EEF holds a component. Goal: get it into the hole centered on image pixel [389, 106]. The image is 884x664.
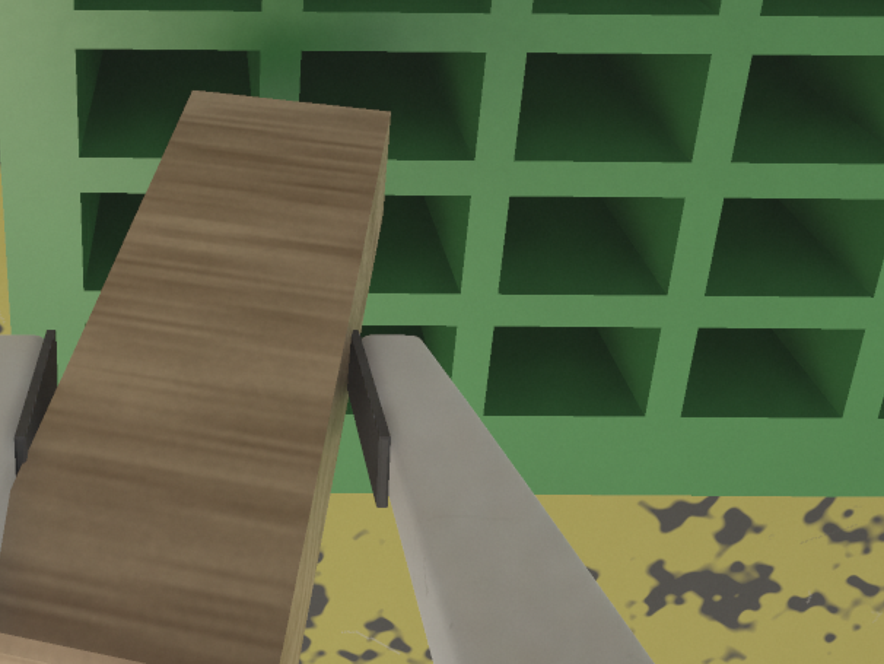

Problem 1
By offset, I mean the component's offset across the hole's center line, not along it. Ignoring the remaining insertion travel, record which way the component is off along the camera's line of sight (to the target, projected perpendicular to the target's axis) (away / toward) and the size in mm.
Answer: Toward, 5.2 mm

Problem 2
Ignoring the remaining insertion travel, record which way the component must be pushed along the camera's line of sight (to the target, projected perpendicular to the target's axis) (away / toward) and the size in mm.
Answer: Away, 5.2 mm

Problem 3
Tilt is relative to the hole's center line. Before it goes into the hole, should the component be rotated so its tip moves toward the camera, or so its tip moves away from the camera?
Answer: It should be rotated so its tip moves away from the camera.

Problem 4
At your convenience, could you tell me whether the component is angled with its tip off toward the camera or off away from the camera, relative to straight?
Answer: Toward

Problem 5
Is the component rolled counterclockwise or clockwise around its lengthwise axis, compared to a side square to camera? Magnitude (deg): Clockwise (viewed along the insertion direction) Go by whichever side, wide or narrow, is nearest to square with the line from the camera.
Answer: 13 degrees counterclockwise

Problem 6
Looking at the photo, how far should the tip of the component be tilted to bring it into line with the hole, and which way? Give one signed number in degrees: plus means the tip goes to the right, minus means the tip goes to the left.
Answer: -16°

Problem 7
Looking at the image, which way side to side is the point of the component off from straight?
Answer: Right

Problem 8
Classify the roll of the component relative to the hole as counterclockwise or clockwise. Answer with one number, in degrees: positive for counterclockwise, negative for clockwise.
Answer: 1
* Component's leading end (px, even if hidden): [290, 148]
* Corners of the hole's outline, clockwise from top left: [301, 50], [486, 52], [474, 160], [296, 159]
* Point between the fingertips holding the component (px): [202, 359]
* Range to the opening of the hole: 16.0 cm
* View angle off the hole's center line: 24 degrees
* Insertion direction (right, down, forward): [0.00, -0.39, 0.92]
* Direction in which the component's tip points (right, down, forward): [0.23, -0.55, 0.80]
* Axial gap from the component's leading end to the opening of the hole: 16.1 mm
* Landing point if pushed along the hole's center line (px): [282, 97]
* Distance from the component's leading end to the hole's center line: 14.1 mm
